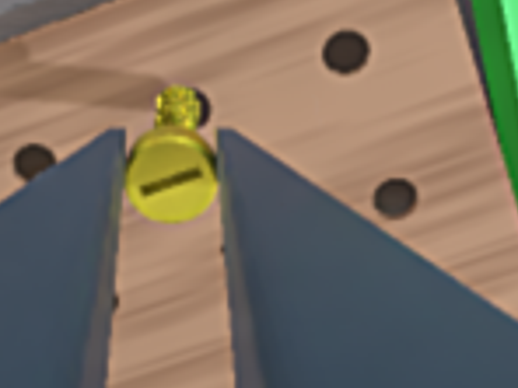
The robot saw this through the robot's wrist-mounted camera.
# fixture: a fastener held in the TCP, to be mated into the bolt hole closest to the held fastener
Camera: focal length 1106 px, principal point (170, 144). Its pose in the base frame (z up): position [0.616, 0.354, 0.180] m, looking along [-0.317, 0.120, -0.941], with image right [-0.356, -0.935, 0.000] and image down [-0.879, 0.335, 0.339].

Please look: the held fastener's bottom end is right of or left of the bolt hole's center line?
Left
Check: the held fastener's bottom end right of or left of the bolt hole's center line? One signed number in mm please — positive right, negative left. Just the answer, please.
-1.5
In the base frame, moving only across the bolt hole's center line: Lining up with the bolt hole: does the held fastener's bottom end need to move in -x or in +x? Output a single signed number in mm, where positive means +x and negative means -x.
-2.7
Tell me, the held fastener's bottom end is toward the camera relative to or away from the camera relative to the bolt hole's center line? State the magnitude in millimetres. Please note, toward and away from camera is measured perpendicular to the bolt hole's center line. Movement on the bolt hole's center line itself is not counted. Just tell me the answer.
Toward, 2.3 mm
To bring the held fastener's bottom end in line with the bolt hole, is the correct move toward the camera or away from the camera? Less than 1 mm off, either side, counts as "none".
Away
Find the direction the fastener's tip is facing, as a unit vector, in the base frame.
[-0.01, -0.03, -1.00]
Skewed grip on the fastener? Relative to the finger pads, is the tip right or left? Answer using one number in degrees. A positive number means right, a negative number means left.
2
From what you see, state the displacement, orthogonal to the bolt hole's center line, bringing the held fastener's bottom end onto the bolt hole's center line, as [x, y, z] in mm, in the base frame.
[-2.7, -0.6, 0.0]
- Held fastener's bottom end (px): (177, 103)
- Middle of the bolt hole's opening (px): (187, 110)
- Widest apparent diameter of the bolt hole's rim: 48 px
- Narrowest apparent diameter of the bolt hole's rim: 45 px
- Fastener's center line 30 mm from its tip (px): (170, 179)
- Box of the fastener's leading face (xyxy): [157, 84, 197, 122]
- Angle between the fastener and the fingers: 2°
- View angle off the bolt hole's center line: 18°
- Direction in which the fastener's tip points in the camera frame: [0.03, -0.34, 0.94]
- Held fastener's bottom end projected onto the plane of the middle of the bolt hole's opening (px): (177, 95)
